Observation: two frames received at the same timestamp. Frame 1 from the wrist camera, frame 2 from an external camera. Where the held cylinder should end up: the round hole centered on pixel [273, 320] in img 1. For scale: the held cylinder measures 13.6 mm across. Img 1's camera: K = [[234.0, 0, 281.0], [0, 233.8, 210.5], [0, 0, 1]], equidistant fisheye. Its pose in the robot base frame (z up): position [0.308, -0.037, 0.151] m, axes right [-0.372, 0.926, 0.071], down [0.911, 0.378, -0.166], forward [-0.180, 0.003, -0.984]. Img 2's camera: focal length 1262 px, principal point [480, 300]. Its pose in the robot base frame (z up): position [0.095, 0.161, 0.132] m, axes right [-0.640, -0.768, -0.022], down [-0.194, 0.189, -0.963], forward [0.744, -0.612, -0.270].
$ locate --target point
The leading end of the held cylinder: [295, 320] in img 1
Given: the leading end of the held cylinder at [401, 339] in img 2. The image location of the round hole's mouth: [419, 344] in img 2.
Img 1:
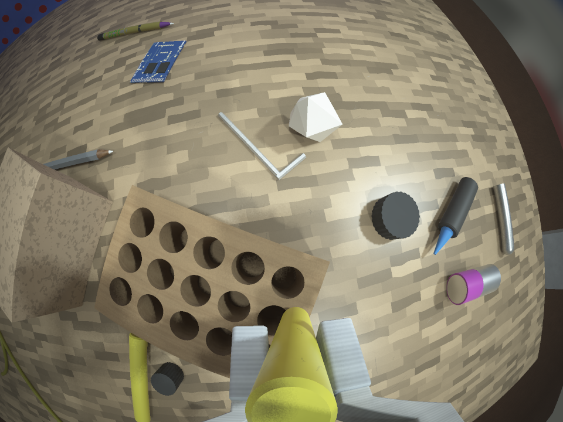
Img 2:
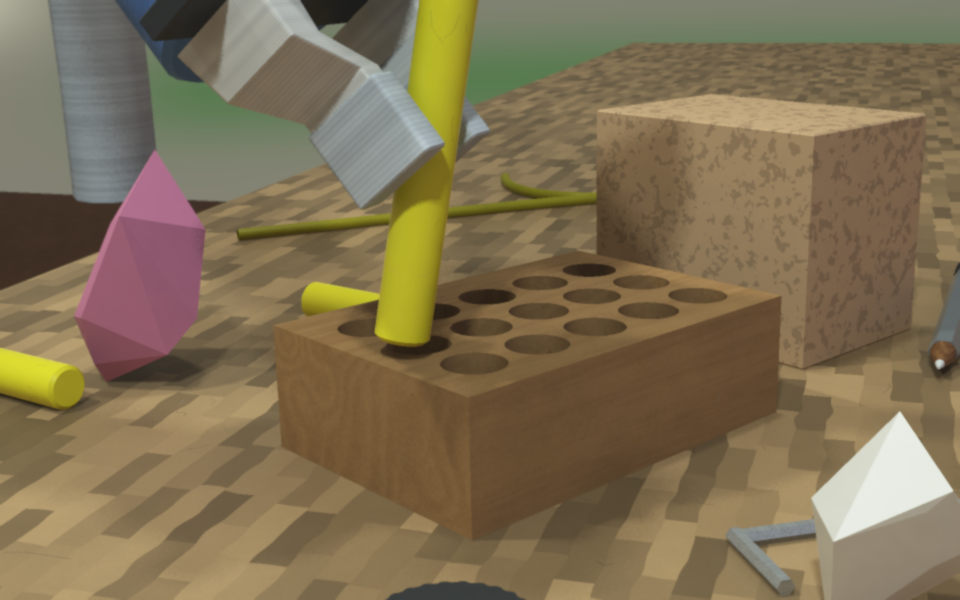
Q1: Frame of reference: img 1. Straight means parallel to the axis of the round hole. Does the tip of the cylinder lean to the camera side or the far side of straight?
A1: It leans to the far side, by 9°.
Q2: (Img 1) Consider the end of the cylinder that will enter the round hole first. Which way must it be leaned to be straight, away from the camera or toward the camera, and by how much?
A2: Toward the camera, 9°
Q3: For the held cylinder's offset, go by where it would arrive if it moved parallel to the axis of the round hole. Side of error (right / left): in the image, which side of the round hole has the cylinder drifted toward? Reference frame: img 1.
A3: Right
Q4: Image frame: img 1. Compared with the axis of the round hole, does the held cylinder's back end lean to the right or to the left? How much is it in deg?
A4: Left, 6°
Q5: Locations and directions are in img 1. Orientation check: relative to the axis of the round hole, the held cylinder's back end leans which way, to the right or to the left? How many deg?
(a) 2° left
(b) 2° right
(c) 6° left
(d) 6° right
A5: c
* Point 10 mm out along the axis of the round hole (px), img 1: [274, 327]
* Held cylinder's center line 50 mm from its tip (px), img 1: [294, 350]
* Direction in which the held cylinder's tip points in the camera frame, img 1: [0.07, 0.28, 0.96]
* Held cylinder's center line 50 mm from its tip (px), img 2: [429, 136]
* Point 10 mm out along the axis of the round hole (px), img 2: [417, 306]
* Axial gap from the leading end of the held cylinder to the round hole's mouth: 4.5 mm
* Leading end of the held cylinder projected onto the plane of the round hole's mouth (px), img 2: [402, 357]
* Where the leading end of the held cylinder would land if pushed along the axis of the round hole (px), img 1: [294, 317]
